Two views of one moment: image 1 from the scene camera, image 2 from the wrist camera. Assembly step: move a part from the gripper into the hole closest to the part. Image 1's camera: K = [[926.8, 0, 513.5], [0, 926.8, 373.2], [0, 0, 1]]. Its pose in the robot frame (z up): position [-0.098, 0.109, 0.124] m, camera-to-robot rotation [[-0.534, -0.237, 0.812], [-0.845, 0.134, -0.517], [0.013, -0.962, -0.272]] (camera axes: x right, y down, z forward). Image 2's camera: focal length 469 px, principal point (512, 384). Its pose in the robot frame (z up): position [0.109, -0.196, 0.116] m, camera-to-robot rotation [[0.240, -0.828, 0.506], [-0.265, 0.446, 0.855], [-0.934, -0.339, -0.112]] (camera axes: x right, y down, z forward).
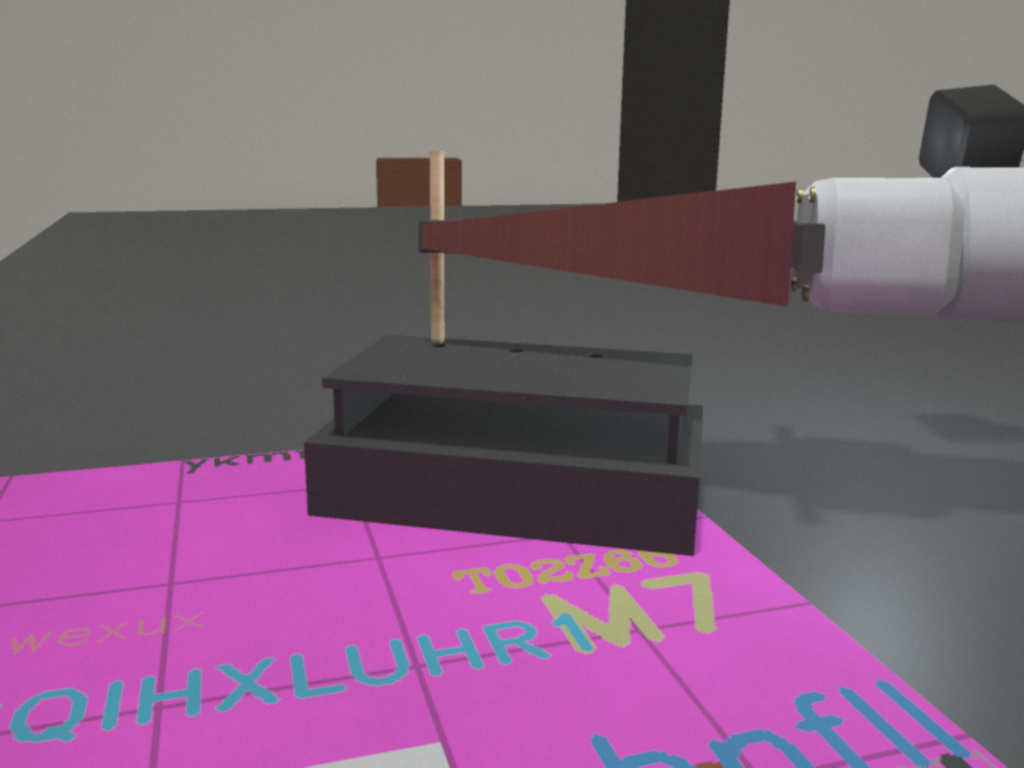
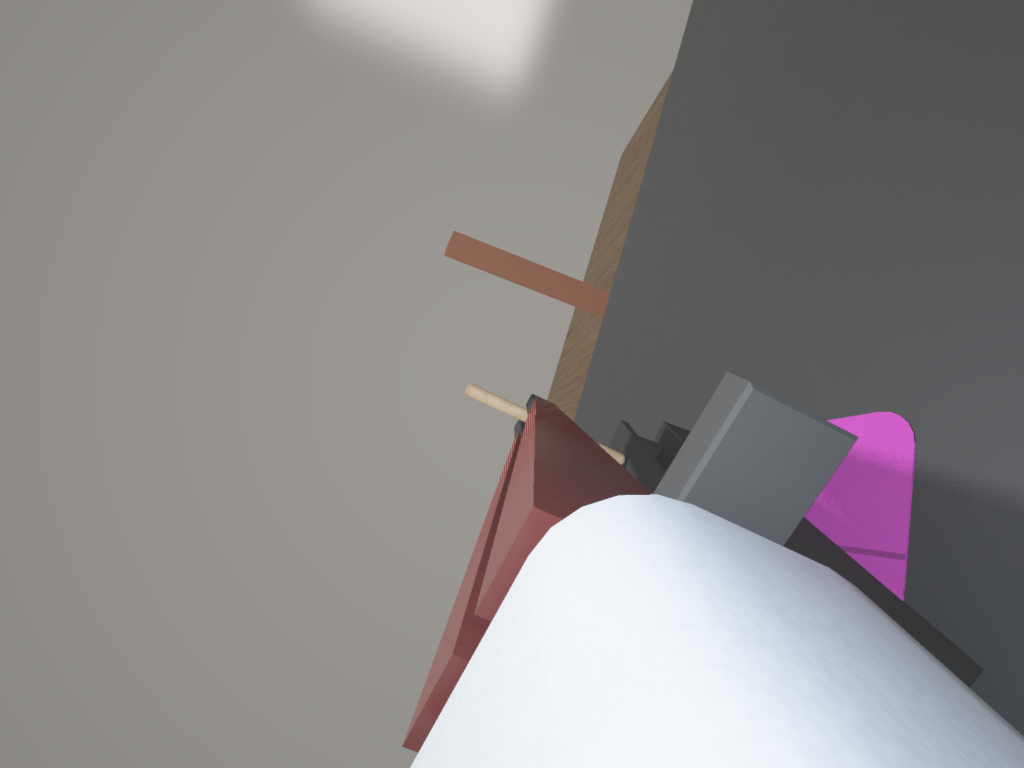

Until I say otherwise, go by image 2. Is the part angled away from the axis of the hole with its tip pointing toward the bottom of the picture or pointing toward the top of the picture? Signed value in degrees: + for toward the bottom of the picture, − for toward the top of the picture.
5

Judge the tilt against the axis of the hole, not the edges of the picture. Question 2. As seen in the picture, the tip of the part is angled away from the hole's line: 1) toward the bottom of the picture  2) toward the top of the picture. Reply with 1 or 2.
1

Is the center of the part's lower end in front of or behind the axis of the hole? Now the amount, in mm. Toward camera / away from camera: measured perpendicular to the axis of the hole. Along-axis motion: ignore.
Behind, 0.3 mm

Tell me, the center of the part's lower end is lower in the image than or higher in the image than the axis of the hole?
Higher

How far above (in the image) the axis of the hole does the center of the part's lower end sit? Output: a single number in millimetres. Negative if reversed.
1.3
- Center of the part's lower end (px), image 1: (437, 344)
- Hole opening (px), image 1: (438, 345)
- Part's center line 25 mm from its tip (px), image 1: (437, 273)
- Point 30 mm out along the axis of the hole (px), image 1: (437, 261)
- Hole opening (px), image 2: (623, 464)
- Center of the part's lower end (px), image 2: (624, 461)
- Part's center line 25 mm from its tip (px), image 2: (566, 434)
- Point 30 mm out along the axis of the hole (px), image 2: (551, 439)
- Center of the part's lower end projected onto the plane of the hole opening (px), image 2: (624, 461)
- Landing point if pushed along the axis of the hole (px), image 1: (437, 344)

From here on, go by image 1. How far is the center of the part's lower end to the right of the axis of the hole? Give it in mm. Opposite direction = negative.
-0.3

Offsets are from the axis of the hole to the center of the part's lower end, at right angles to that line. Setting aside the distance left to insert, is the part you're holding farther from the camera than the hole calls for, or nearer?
Farther

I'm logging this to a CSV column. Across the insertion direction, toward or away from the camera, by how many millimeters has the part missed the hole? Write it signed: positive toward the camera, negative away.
-1.3
